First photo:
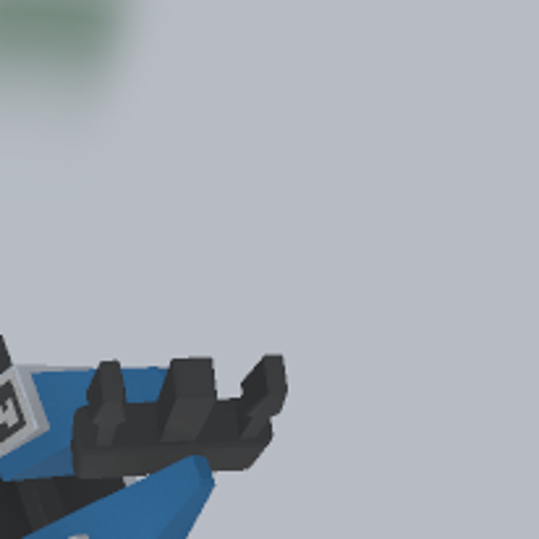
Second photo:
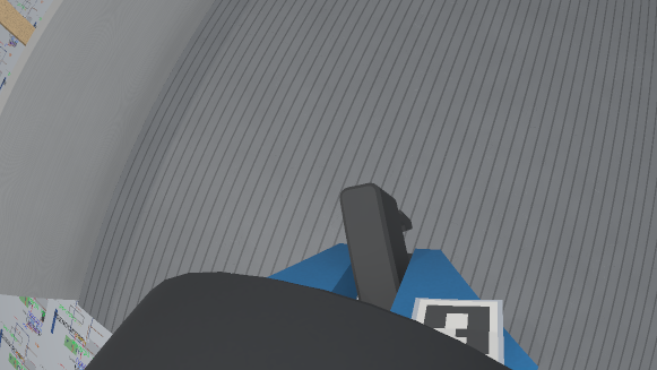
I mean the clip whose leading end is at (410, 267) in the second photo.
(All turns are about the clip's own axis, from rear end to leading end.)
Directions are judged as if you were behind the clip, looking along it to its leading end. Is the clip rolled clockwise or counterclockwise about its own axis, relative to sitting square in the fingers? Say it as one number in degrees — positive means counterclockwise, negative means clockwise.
14

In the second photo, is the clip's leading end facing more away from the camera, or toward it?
Away

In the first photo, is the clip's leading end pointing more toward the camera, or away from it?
Toward

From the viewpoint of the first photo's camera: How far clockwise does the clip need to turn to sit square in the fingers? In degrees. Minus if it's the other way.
-14

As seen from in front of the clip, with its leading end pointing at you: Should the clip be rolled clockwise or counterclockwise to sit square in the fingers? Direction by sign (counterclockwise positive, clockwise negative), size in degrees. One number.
14
